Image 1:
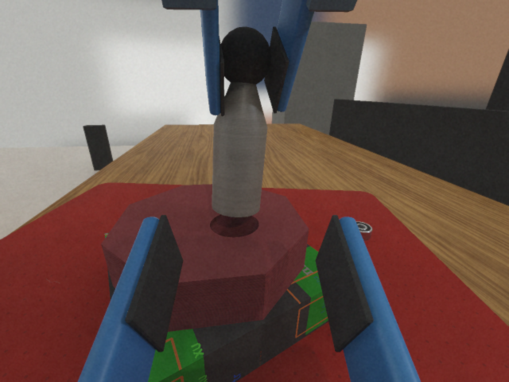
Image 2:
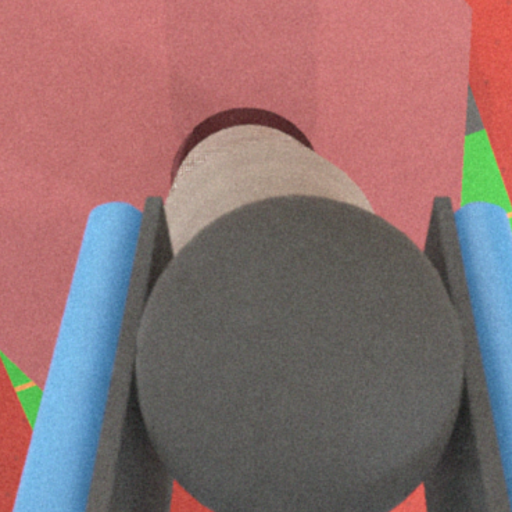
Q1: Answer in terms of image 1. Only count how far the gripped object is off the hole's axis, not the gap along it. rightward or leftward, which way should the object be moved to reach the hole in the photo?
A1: leftward
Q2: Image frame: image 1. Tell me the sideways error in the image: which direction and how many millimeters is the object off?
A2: Right, 1 mm
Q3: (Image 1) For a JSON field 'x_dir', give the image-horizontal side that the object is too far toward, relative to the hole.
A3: right
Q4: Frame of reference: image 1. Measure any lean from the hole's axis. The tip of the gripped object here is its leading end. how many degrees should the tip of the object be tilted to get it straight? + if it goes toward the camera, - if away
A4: -3°
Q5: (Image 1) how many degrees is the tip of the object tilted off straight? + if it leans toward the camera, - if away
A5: +3°
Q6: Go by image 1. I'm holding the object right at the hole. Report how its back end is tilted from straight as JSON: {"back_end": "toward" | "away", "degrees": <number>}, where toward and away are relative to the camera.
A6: {"back_end": "away", "degrees": 3}
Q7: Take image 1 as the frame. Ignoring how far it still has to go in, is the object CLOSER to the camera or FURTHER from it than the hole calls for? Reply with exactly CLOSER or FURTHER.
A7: CLOSER
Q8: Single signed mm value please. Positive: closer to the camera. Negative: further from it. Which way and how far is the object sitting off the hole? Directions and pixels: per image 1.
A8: 1
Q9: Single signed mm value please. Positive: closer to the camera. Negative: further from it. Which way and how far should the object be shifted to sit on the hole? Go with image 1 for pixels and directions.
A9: -1
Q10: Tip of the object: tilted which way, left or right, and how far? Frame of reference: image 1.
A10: 4° to the left
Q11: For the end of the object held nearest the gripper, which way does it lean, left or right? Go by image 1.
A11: right
